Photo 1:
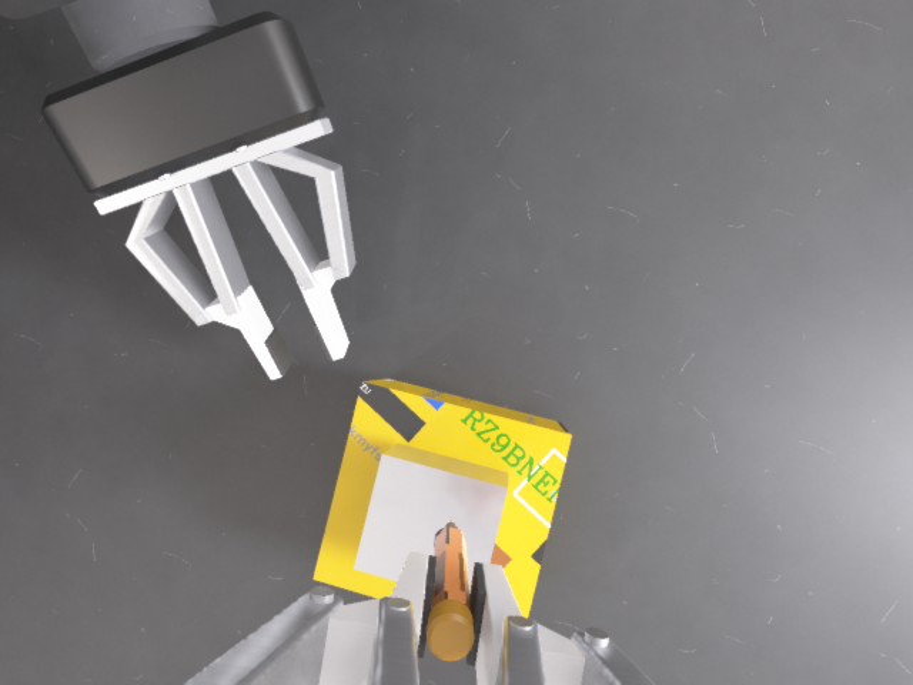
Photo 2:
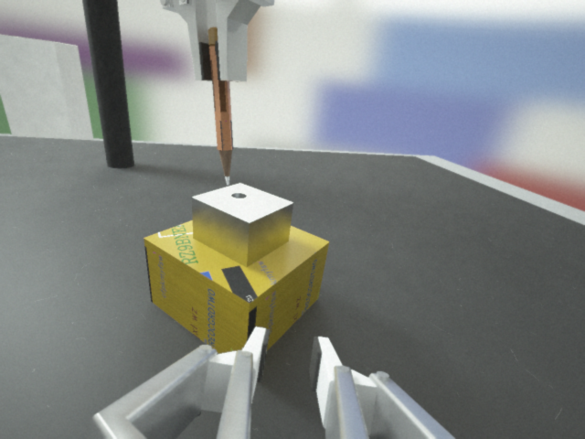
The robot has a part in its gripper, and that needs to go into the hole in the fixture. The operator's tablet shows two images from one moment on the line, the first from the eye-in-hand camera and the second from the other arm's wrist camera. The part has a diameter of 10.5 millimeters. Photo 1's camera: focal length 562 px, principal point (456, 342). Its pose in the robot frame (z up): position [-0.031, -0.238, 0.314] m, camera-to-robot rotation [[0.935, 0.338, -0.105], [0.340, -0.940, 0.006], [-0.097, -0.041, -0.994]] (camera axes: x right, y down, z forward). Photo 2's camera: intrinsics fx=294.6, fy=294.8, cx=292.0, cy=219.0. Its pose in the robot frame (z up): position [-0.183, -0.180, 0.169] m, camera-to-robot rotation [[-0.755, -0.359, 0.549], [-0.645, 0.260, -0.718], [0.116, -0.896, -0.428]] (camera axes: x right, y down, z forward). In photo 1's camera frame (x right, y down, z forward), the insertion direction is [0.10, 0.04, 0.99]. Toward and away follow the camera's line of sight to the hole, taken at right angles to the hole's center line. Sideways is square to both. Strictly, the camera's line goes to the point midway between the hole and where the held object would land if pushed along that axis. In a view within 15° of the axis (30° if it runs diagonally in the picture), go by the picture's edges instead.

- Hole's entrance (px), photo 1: (447, 541)
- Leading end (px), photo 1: (450, 521)
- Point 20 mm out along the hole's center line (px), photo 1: (440, 559)
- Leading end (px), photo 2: (227, 184)
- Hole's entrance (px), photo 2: (239, 195)
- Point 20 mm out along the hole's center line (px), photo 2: (240, 168)
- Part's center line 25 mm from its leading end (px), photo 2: (225, 147)
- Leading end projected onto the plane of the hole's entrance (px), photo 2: (227, 199)
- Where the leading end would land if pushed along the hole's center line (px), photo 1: (453, 513)

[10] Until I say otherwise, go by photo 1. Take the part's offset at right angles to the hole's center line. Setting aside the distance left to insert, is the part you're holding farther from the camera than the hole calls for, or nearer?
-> Nearer

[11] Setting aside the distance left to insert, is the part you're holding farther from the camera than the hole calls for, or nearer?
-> Nearer

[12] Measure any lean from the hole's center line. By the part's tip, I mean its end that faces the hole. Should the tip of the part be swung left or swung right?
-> It should be swung right.

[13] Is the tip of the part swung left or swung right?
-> It's swung left.
